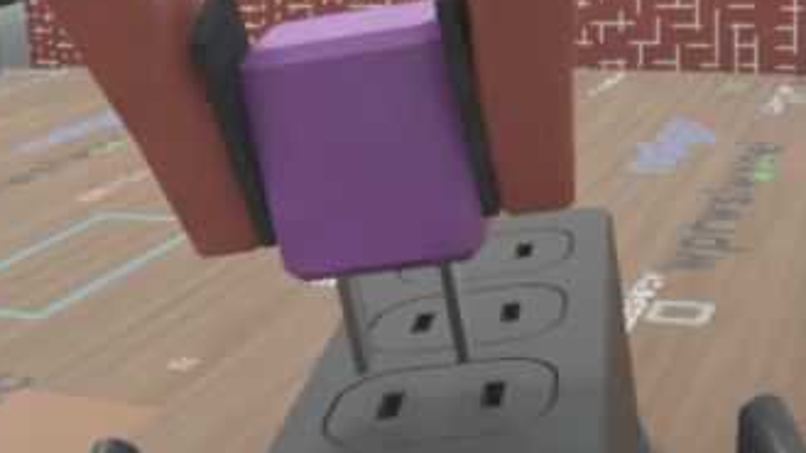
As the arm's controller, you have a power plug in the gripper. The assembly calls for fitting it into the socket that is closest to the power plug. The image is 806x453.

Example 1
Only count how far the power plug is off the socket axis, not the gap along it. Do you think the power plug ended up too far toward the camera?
No
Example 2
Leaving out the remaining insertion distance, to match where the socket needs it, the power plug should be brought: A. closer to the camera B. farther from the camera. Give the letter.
A
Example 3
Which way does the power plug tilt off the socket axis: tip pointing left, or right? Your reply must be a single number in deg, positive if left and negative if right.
-1
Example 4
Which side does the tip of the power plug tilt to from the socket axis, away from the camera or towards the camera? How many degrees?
Away, 4°
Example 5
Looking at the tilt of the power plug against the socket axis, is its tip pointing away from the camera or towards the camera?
Away
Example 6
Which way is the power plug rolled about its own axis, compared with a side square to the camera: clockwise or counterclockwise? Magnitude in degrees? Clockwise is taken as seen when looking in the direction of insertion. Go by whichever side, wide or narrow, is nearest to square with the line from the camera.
Clockwise, 12°
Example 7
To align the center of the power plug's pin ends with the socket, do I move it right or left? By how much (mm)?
Right, 2.0 mm
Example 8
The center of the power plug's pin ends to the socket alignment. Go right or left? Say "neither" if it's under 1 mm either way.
Right
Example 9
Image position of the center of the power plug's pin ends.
(416, 359)
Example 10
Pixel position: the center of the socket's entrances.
(441, 400)
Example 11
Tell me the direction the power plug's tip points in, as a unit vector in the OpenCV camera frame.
[0.16, 0.92, 0.36]
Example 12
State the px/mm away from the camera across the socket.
3.2
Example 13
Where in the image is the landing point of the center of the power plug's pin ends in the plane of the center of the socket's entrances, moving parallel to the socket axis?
(421, 385)
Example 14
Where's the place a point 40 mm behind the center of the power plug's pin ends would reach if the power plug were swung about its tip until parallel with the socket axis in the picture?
(357, 44)
